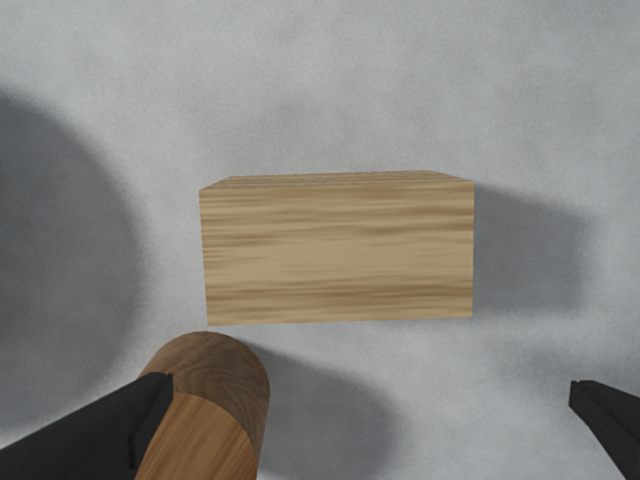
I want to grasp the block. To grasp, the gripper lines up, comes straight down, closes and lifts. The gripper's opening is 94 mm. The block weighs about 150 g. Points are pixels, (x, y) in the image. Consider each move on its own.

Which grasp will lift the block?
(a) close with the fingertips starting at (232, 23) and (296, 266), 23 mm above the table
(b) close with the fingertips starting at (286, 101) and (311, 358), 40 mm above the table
(b)

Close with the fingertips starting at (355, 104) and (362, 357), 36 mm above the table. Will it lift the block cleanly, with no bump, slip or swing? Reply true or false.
true

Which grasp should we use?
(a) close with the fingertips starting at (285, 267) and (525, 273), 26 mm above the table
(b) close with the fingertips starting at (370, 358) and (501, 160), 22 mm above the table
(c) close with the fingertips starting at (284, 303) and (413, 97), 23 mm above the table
(c)
